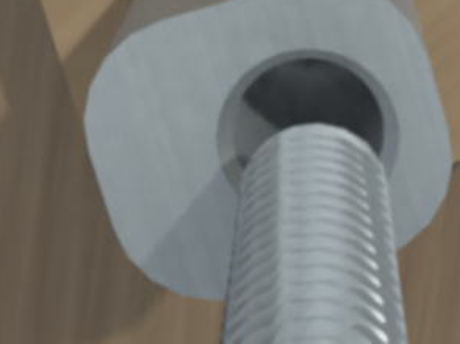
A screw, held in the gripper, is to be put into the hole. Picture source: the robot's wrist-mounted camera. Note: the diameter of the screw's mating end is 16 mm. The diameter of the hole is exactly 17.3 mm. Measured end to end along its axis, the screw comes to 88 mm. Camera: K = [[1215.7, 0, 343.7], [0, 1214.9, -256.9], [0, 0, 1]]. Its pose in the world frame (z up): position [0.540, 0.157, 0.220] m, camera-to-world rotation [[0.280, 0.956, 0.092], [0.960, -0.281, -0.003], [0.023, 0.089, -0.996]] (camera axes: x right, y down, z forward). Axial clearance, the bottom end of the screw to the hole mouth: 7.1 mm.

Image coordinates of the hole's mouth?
[308, 138]
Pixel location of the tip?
[314, 192]
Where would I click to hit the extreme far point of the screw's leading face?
[313, 257]
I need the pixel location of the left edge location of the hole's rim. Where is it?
[230, 138]
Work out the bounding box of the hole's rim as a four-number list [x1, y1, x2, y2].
[231, 63, 384, 212]
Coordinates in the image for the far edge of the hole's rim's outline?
[307, 212]
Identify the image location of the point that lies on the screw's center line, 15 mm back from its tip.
[313, 265]
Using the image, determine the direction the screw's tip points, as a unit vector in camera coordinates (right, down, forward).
[-0.02, -0.09, 1.00]
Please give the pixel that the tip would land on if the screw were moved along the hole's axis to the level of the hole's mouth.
[314, 163]
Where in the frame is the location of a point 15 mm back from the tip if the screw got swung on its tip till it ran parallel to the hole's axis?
[313, 265]
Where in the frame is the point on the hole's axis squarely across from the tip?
[307, 165]
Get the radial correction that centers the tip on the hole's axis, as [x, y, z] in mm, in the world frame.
[-3.0, 0.2, 0.0]
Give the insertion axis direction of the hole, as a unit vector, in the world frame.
[0.00, 0.00, -1.00]
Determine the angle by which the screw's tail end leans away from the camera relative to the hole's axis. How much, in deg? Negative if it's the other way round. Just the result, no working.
0.0
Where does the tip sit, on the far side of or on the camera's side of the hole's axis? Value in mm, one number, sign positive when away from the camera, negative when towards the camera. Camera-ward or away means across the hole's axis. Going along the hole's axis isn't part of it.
2.9
